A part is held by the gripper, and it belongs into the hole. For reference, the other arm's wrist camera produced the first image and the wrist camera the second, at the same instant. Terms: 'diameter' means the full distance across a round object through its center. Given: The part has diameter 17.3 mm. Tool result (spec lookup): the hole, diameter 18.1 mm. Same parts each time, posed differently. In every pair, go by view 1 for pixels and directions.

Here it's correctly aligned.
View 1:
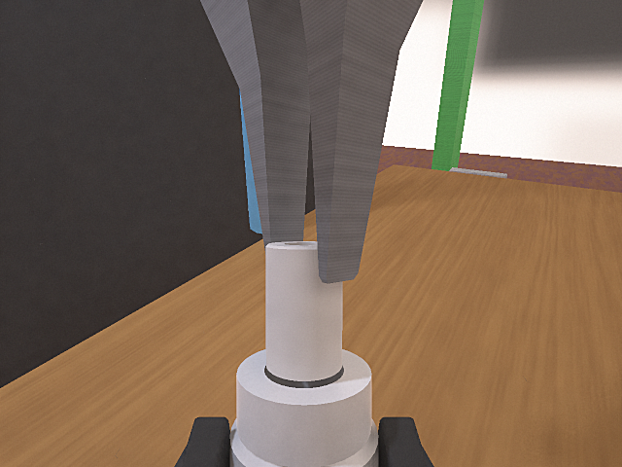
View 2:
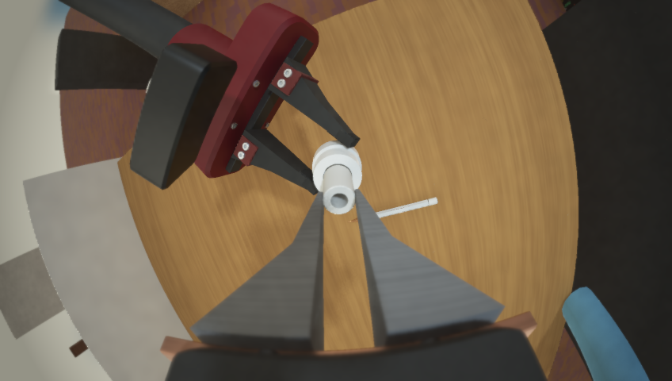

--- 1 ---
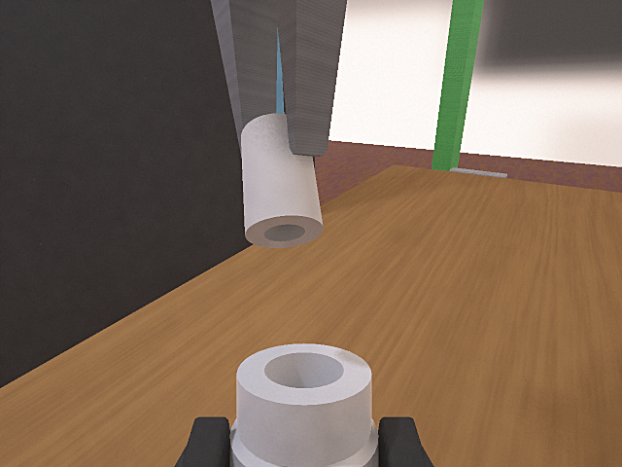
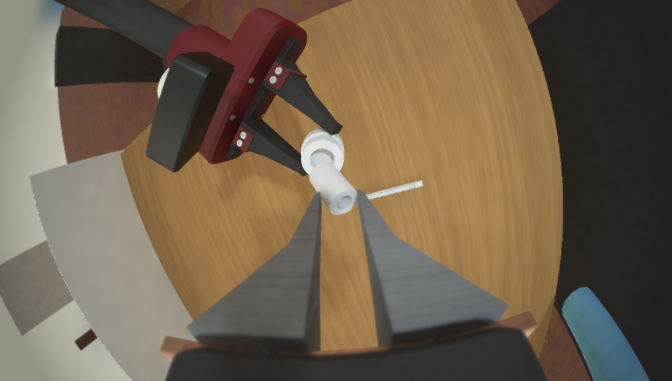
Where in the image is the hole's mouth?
(304, 368)
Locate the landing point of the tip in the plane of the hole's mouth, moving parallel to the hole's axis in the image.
(284, 371)

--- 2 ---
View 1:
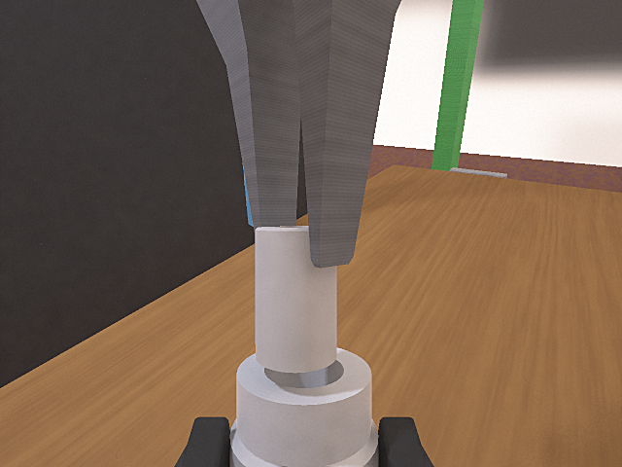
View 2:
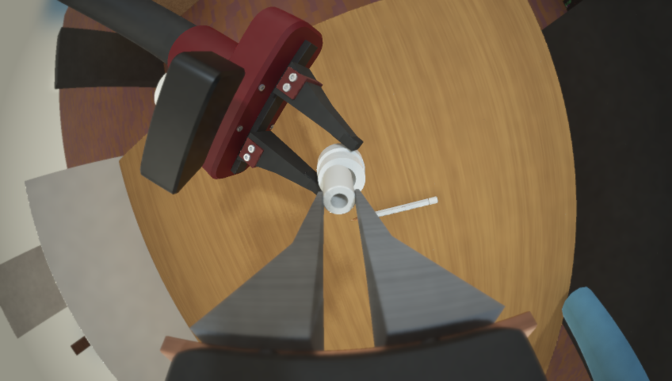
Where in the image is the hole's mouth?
(304, 368)
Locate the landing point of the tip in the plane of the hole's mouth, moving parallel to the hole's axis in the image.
(296, 378)

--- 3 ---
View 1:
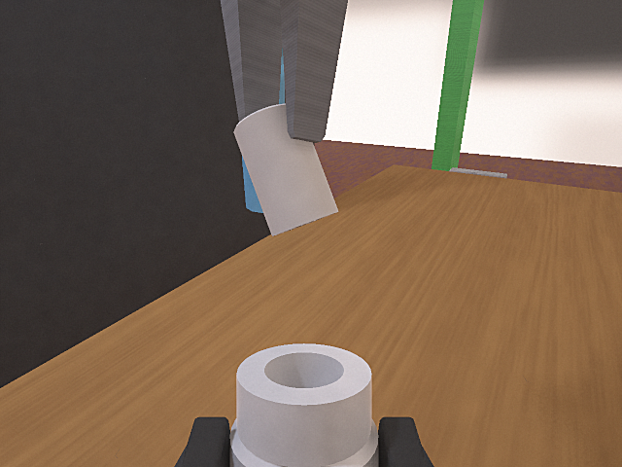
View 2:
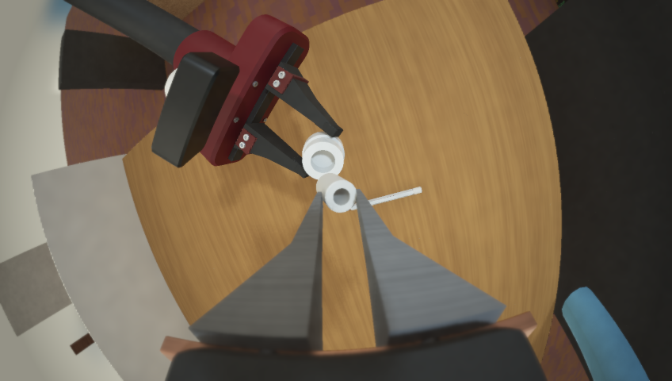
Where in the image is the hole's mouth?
(304, 368)
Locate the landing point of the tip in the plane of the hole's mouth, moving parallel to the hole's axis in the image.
(305, 357)
